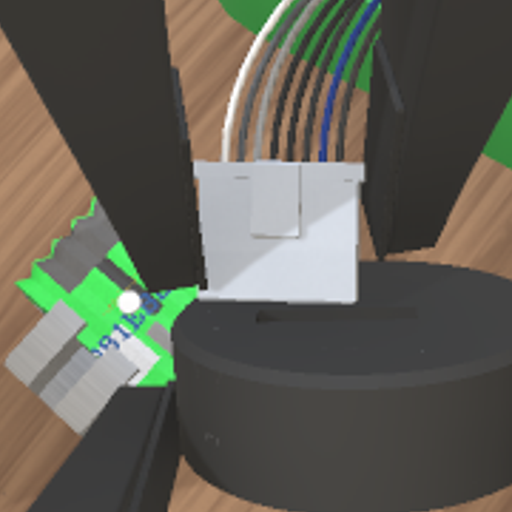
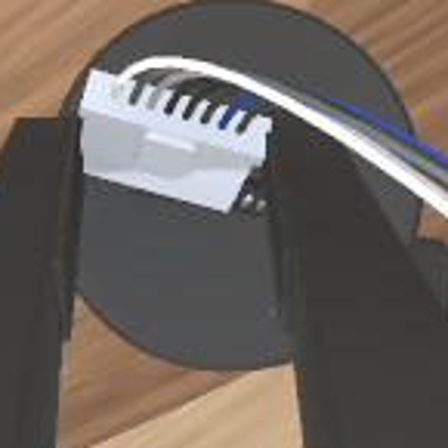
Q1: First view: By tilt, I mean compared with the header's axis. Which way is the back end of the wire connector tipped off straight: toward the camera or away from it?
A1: The back end is tipped away from the camera.

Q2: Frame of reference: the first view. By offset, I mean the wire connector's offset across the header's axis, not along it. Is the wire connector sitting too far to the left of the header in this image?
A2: Yes

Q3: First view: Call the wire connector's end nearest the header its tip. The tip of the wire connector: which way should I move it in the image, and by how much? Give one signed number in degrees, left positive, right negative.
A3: -4°

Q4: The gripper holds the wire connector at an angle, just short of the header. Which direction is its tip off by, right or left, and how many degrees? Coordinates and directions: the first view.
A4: Left, 4 degrees

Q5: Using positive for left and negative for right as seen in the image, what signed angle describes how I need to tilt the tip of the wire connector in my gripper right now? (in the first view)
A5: -4°
